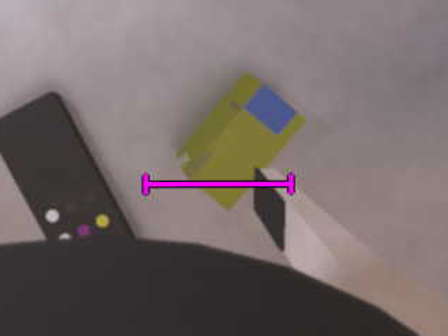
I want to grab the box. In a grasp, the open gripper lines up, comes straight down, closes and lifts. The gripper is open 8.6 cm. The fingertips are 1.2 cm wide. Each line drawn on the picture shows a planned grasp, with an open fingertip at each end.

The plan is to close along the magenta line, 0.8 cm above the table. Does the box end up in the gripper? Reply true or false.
false
